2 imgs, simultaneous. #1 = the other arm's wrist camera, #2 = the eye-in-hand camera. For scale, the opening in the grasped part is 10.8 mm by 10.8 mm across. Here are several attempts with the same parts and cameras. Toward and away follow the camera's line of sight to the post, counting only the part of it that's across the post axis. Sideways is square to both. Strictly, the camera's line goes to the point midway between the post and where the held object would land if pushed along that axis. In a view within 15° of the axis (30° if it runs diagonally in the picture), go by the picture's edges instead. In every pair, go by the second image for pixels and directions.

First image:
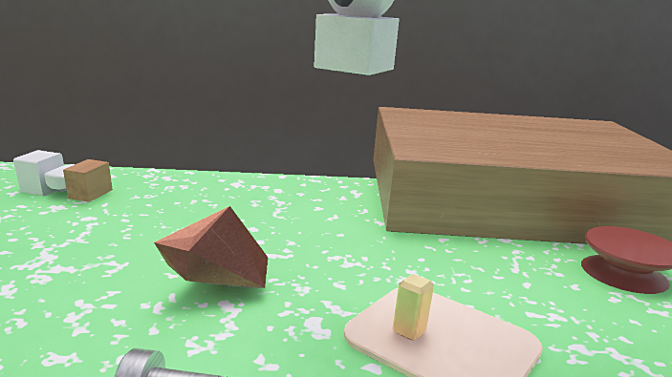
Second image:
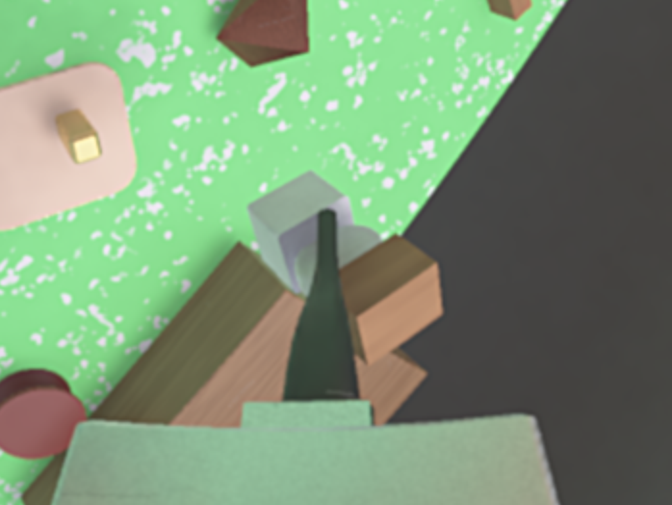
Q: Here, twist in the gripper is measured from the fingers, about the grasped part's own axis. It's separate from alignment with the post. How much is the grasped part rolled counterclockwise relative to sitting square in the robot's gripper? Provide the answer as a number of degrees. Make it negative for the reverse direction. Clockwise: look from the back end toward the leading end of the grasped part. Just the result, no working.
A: 9
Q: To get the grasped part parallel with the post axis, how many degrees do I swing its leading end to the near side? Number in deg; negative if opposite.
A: 0
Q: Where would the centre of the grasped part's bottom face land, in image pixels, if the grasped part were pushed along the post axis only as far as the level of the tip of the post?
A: (184, 121)

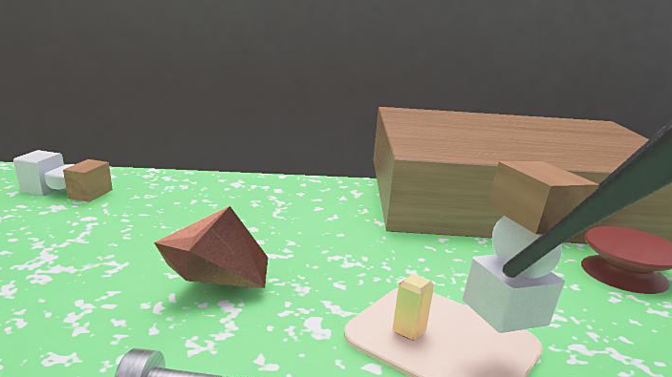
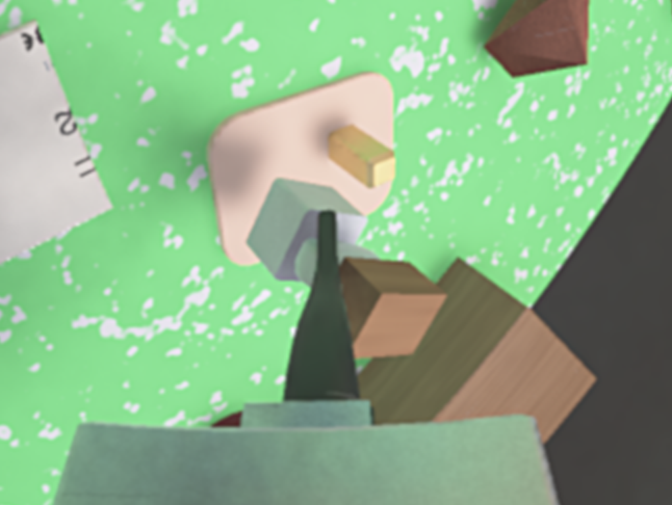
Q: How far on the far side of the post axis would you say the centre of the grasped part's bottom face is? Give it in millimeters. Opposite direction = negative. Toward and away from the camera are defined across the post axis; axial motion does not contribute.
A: -18.7
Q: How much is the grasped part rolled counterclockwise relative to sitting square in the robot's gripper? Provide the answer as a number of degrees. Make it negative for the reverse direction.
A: -31
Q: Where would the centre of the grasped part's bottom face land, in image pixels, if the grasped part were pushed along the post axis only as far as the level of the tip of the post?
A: (288, 213)

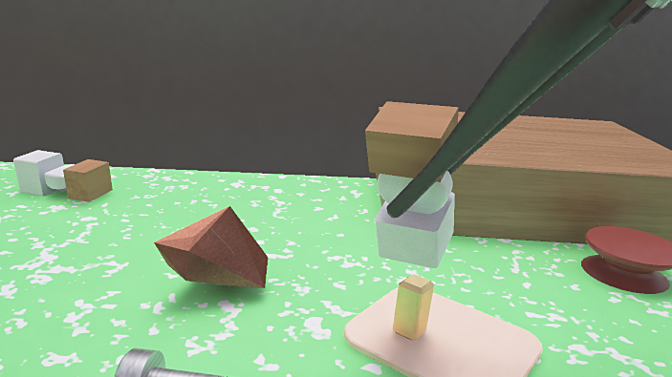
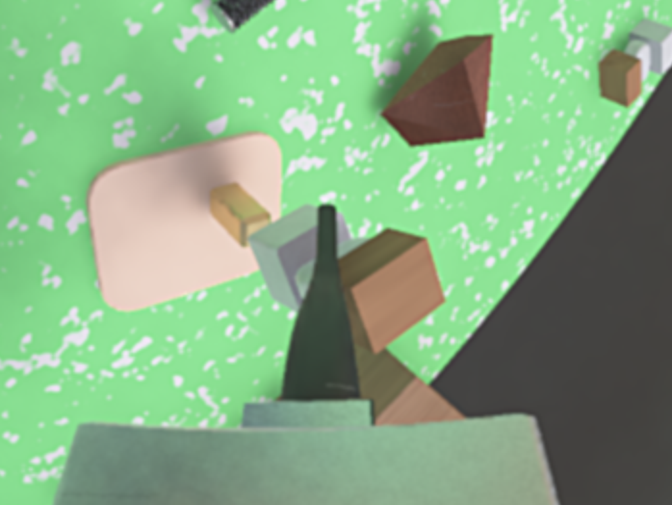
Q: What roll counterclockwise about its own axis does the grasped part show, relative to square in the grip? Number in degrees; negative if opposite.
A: 5
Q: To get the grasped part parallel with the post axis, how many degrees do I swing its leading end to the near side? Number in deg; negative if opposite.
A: 16
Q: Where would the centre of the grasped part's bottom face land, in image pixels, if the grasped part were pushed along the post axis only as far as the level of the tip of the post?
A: (262, 225)
